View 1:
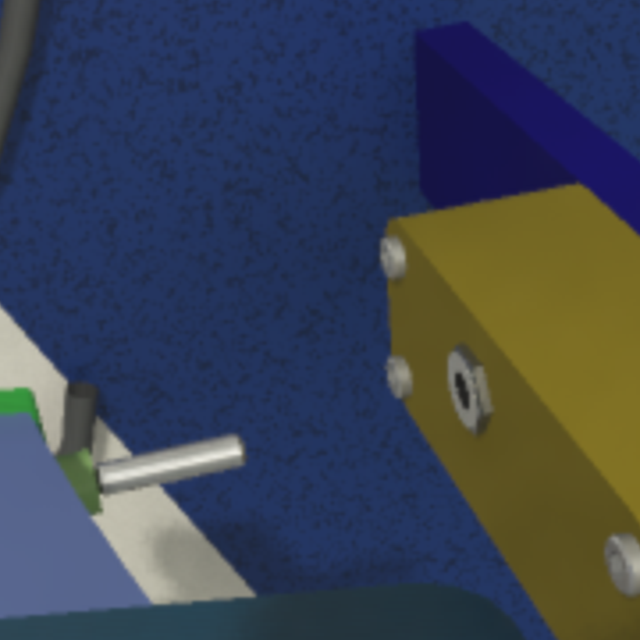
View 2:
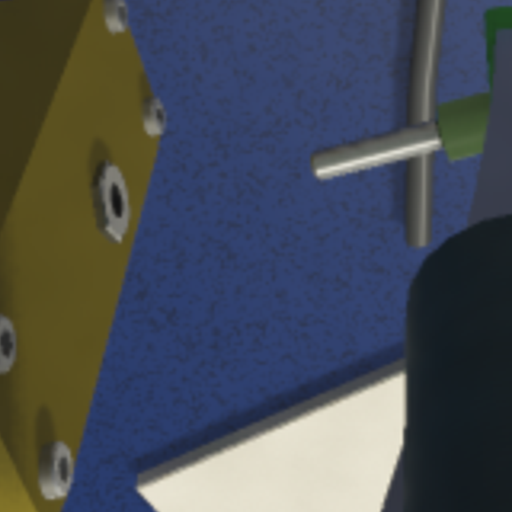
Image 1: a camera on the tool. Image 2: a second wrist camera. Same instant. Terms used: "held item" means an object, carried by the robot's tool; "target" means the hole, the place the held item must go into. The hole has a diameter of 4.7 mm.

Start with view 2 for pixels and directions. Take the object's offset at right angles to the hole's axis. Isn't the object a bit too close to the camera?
Yes

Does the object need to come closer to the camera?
No.
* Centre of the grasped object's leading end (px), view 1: (243, 448)
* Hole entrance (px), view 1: (462, 390)
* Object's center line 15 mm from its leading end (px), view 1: (120, 475)
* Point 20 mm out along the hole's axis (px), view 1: (298, 421)
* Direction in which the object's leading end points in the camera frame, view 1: [0.97, -0.22, -0.05]
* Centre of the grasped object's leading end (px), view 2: (313, 166)
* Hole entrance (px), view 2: (116, 200)
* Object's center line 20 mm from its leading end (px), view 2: (458, 128)
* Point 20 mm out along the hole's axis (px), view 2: (261, 171)
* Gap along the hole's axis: 27 mm
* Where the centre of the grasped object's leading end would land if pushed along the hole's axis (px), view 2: (111, 206)
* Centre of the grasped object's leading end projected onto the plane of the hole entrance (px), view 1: (469, 405)

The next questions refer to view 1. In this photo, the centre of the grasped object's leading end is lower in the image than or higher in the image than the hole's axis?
Lower
